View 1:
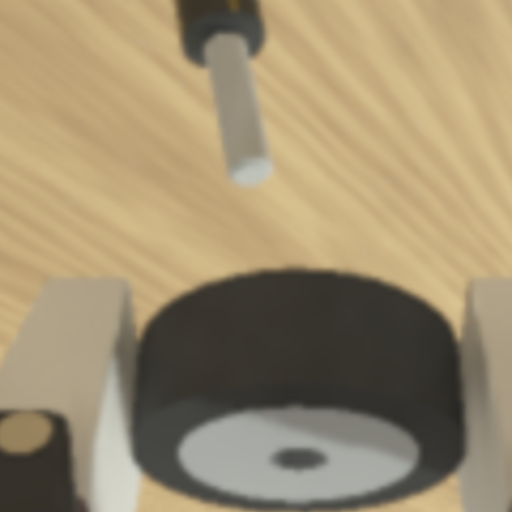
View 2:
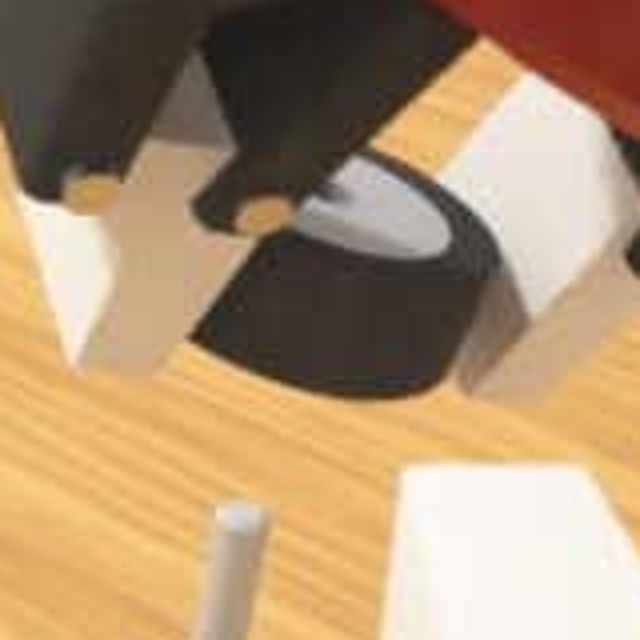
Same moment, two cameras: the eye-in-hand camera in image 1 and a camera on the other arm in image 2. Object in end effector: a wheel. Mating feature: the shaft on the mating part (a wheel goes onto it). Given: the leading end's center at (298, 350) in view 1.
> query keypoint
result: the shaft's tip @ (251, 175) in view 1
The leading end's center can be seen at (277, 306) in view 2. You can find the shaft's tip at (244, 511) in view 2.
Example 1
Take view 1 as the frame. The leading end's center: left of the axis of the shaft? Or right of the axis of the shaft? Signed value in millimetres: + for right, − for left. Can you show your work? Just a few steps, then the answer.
Leading end at (298, 350), shaft at (251, 175)
Gap along the axis ≈ 23.4 mm
Pushed straight on, it lands at (260, 170)
Its miss has a component of 10.0 px right
Scale that way ≈ 8.6 px/mm
Offset = 10.0 / 8.6 = 1.2 mm
Final answer: 1.2
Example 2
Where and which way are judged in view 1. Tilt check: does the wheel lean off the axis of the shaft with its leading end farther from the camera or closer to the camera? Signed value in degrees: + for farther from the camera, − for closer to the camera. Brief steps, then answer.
If it were straight, the wheel would be seen about 66° from end-on
It's seen about 61° from end-on
Its back end leans 66 - 61 = 5° closer to the camera, so its leading end points farther from the camera
Final answer: 5
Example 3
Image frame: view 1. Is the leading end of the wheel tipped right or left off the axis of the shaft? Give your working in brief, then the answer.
Leading end at (298, 350)
10 mm back along its center line: (298, 438)
If it were straight, that would be at (317, 439)
The difference has a component of 18.4 px left
At about 10.01 px/mm, that's 18.4 / 10.01 = 1.8 mm
Its back end leans asin(1.8 / 10) = 10° that way, so its leading end points right
Final answer: right
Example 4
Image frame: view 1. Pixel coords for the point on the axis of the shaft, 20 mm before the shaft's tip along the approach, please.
(282, 327)
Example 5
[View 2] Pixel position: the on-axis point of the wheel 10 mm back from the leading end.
(317, 212)
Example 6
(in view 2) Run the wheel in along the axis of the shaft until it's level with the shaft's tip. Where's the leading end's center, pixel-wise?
(238, 517)
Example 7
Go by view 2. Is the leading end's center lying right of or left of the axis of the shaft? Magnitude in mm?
left, 0.5 mm
